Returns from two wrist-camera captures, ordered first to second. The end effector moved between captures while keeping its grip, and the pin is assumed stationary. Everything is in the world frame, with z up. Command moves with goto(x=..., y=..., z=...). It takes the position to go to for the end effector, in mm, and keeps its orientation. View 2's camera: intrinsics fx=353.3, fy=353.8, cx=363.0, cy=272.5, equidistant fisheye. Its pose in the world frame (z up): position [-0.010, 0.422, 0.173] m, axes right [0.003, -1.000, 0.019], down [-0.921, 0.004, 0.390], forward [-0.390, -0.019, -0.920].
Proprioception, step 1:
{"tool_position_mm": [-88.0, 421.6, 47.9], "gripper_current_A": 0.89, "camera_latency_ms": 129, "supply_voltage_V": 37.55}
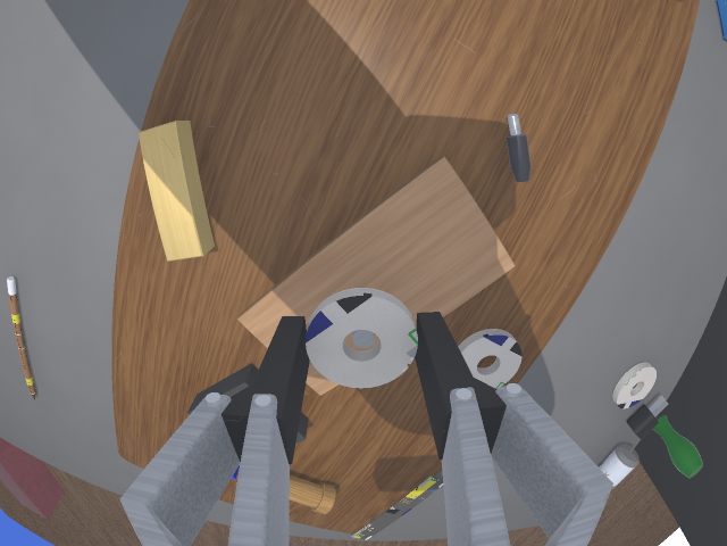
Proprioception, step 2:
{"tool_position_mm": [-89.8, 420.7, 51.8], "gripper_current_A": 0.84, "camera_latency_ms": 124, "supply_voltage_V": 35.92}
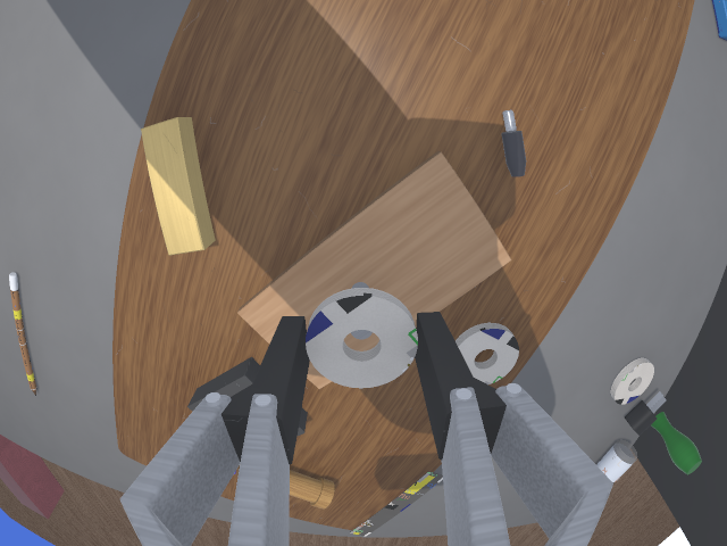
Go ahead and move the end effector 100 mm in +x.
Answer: goto(x=10.2, y=420.7, z=51.8)
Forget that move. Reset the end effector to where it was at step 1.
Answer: goto(x=-88.0, y=421.6, z=47.9)
